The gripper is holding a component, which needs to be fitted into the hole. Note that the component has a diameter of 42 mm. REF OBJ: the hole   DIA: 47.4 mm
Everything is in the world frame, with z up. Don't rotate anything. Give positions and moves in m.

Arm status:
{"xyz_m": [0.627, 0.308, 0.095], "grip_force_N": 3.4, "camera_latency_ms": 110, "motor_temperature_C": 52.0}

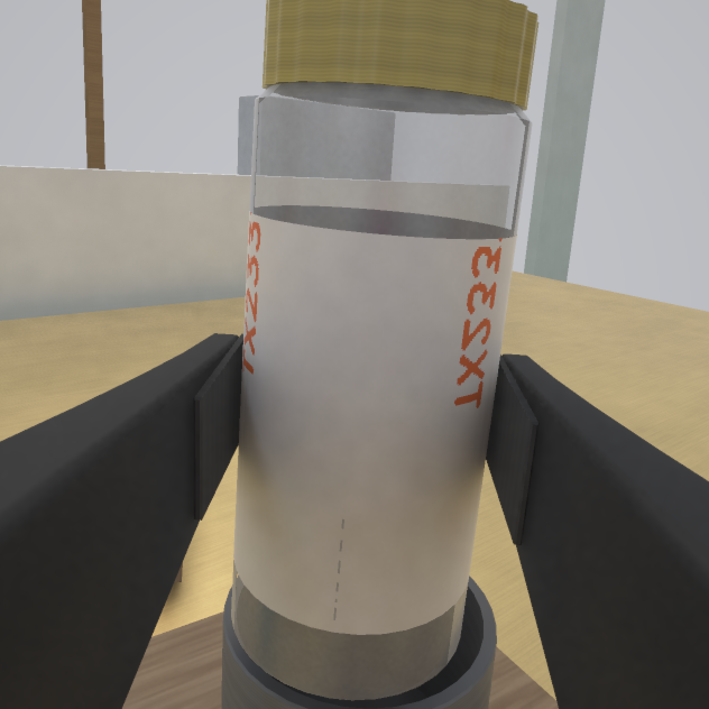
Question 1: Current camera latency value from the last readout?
110 ms
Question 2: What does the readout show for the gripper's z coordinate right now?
0.095 m
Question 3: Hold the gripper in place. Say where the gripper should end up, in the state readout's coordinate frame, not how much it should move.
[0.627, 0.308, 0.095]
